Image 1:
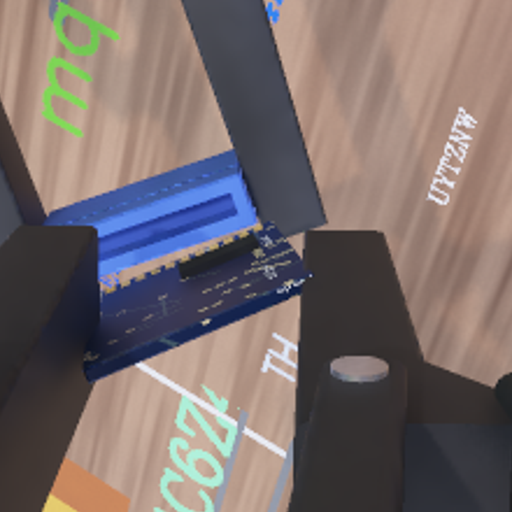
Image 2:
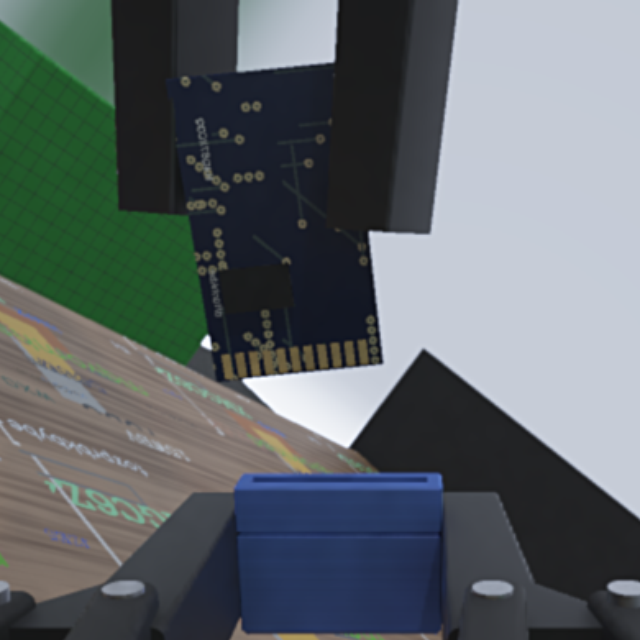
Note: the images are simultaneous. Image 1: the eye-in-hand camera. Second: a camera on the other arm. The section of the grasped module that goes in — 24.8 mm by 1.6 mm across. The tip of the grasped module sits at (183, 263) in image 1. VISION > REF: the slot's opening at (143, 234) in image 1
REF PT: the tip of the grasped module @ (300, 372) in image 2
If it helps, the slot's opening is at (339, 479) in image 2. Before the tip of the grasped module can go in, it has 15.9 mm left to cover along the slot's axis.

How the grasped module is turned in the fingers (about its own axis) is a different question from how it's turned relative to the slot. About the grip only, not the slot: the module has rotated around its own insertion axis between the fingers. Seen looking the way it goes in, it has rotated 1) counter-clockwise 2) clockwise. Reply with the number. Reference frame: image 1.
1

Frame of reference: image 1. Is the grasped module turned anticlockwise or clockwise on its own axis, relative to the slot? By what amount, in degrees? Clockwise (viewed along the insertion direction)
Anticlockwise, 3°

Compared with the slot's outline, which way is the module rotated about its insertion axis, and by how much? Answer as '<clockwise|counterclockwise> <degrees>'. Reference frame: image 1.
counterclockwise 3

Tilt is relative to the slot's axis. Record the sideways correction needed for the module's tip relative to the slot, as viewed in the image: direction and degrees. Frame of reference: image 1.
Right, 4°

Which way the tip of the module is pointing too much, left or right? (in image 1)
It points too much to the left.

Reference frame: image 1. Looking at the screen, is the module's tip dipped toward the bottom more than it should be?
Yes
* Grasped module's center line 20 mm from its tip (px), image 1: (191, 290)
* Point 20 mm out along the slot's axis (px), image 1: (134, 268)
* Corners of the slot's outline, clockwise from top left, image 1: (48, 254), (230, 192), (238, 214), (56, 276)
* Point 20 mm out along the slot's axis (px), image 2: (336, 347)
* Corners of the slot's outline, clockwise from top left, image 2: (253, 476), (427, 476), (427, 482), (249, 482)
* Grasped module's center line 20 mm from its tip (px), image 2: (281, 234)
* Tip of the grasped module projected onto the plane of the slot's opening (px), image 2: (304, 475)
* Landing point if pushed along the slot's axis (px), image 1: (187, 236)
